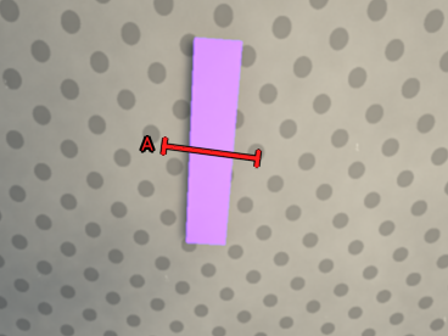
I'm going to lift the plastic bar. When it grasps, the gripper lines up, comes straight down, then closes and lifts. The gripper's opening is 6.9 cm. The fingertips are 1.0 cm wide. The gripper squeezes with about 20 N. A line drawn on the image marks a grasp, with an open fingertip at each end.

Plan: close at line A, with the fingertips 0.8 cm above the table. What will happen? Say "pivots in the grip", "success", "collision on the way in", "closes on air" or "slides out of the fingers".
success
